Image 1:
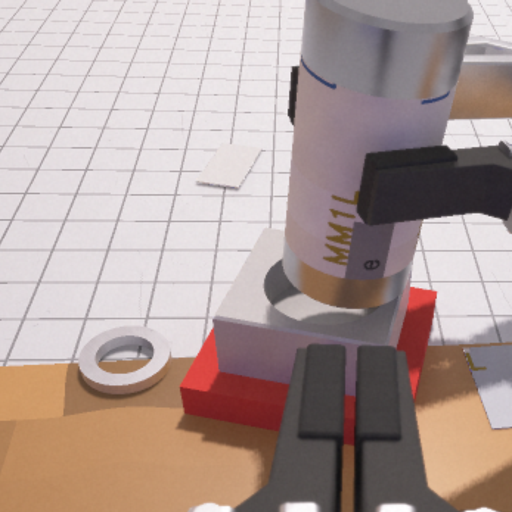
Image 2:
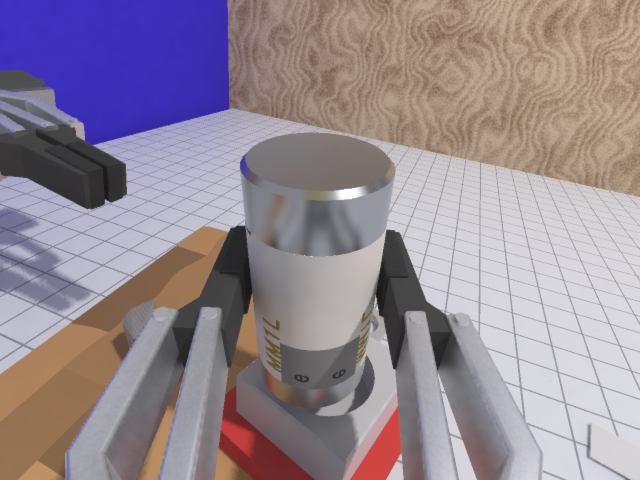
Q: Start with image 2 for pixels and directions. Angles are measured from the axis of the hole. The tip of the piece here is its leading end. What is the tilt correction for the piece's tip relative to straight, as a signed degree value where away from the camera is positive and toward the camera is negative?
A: -5°
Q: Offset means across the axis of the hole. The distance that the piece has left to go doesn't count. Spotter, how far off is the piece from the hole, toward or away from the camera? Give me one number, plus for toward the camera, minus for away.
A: +6.1 mm
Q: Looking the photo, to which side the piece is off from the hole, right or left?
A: Left
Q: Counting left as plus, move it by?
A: -7.7 mm
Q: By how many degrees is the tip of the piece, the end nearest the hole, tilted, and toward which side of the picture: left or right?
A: 4° to the right
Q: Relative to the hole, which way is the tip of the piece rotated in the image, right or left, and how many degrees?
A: Right, 4 degrees
